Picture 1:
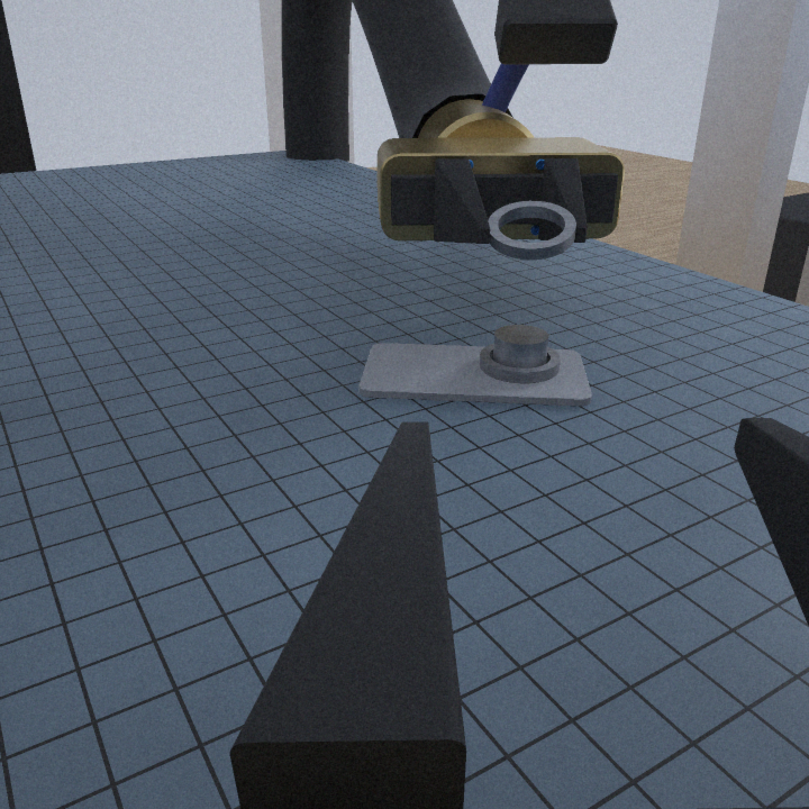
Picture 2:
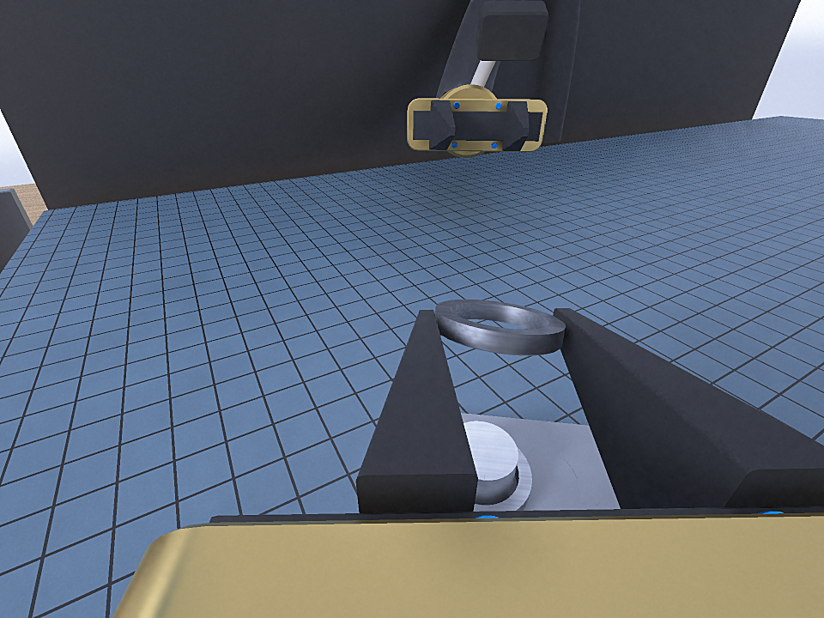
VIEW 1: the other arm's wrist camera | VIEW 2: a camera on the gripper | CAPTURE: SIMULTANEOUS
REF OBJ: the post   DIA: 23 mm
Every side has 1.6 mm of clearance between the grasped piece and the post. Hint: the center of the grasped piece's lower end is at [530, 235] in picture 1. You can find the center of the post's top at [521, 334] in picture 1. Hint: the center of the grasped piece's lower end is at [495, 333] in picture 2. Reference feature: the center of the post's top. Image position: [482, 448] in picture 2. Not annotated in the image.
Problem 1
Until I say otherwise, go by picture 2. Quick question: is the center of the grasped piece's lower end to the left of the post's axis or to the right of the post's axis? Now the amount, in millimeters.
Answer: Left, 1 mm
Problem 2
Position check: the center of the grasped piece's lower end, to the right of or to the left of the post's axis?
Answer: Left
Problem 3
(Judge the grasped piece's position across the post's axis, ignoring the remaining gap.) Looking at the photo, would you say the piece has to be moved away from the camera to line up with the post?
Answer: No
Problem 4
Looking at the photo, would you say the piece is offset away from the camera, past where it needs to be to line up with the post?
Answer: Yes
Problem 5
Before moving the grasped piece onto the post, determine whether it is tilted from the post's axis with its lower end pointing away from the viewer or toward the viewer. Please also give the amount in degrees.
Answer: Toward, 19 deg
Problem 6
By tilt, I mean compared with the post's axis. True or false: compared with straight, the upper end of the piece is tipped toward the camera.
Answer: False
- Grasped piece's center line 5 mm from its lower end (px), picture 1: [531, 224]
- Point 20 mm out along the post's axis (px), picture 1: [525, 289]
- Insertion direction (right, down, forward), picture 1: [0.00, 0.89, 0.45]
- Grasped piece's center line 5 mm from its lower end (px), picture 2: [498, 315]
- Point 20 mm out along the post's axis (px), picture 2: [488, 404]
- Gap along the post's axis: 44 mm
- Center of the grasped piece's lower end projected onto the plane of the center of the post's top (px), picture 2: [480, 439]
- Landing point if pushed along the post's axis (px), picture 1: [523, 337]
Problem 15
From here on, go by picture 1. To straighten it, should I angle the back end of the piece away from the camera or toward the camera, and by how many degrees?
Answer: Away from the camera, 19 degrees
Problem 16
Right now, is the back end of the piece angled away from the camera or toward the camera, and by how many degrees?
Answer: Toward the camera, 19 degrees
